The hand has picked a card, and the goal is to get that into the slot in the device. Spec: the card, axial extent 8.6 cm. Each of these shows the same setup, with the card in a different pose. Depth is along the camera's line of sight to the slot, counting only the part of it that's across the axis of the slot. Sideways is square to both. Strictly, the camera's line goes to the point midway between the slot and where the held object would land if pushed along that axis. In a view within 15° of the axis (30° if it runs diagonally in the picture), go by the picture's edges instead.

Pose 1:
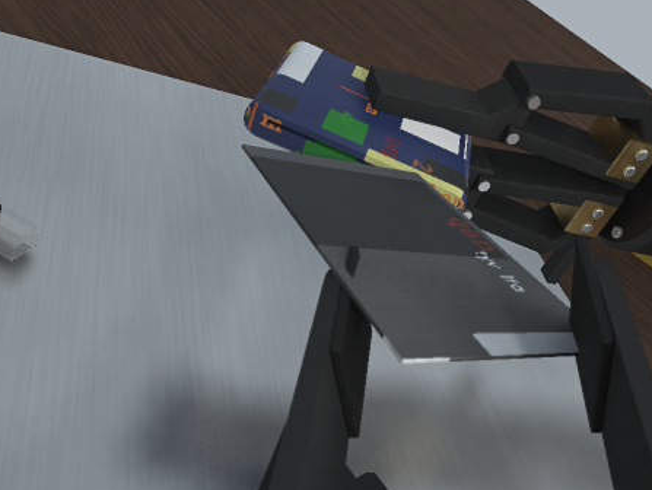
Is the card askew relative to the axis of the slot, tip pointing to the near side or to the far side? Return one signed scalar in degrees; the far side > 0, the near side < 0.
15

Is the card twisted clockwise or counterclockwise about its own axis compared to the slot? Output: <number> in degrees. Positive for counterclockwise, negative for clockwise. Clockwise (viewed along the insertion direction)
0

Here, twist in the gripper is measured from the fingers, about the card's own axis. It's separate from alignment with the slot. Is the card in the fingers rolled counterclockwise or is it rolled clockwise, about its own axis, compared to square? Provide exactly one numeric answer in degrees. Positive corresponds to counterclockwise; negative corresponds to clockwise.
-28

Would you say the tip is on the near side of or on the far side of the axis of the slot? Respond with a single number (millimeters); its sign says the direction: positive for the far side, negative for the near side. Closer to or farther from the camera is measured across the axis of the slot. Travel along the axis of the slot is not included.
-7

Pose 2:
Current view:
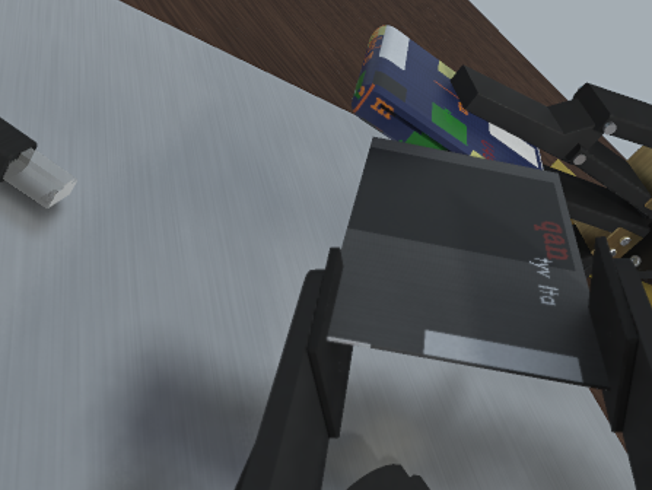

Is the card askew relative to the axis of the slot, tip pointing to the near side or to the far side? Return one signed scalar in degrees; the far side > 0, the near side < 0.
3

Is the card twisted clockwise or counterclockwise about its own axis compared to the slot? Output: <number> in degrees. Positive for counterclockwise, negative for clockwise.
26

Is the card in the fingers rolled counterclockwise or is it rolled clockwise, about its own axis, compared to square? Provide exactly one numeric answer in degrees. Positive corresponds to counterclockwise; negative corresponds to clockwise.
-15

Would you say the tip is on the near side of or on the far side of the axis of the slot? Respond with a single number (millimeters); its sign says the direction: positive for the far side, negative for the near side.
-3

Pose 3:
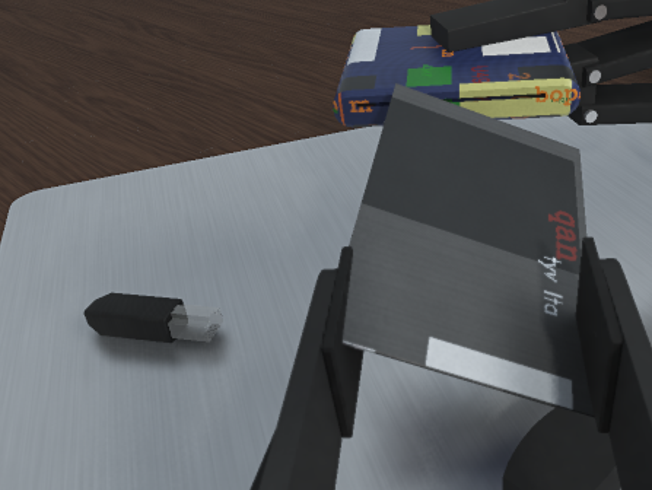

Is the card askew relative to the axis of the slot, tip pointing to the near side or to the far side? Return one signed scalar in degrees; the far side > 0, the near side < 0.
-6

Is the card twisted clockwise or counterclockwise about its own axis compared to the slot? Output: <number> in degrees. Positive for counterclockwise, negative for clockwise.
-23

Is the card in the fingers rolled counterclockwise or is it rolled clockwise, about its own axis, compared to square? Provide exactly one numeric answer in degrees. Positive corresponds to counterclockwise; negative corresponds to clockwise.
-23

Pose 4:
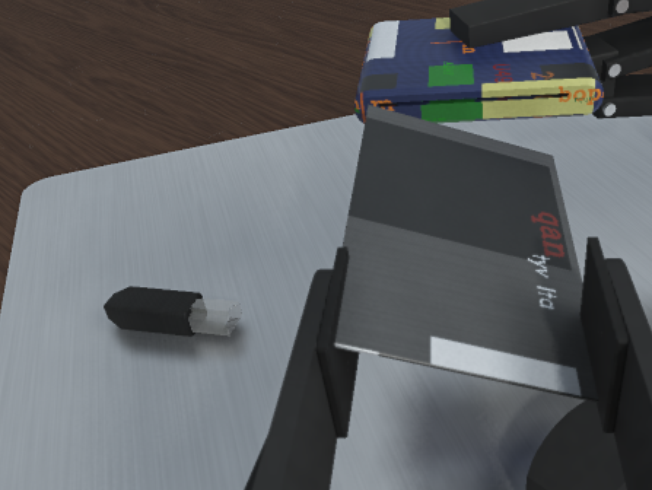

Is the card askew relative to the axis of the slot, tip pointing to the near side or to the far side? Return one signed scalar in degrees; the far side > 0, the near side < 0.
0

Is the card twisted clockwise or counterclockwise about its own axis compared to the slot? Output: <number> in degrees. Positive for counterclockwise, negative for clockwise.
-21

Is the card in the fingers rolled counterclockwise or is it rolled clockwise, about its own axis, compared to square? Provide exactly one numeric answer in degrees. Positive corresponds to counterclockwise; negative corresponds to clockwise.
-21

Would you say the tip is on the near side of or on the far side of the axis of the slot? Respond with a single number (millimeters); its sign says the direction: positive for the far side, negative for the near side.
4

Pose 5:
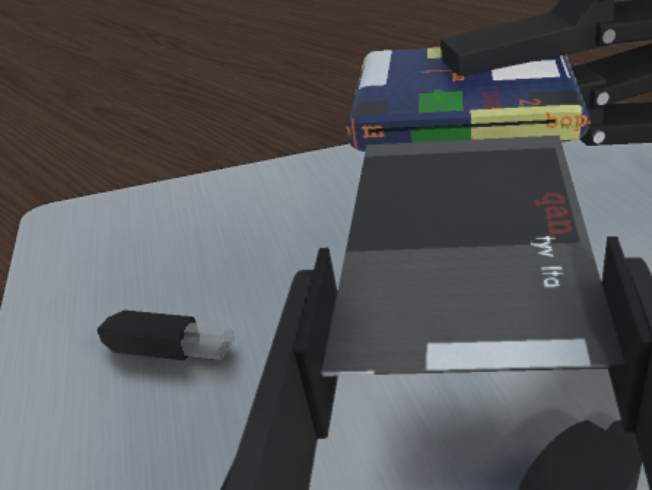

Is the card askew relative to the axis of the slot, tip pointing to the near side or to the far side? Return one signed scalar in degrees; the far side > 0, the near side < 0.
0

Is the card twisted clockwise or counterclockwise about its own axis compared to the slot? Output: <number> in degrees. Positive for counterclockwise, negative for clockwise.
0

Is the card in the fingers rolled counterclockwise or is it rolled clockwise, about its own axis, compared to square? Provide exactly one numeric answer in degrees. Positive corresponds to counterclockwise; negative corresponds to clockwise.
0

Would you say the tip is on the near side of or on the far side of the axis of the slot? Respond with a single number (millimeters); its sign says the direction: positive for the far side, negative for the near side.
0

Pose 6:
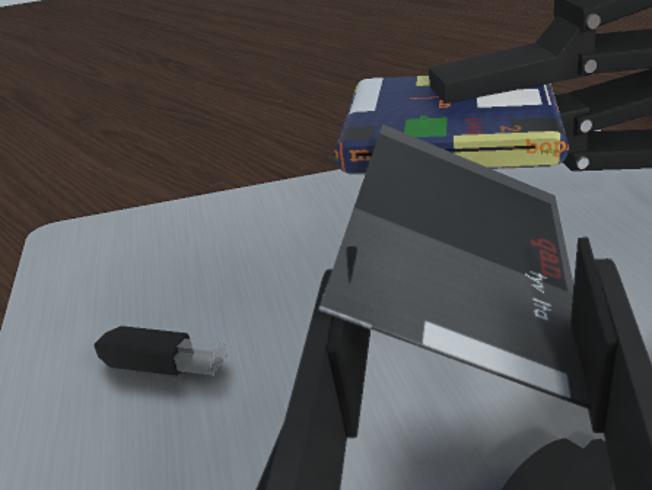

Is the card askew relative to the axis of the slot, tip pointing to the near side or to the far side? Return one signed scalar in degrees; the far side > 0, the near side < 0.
4

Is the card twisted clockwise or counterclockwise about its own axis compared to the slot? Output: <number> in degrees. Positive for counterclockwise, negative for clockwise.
-26

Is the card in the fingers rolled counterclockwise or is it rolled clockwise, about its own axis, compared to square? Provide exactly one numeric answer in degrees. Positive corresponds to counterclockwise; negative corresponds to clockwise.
-26

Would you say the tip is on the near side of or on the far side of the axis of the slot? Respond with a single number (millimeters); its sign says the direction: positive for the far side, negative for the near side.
-3
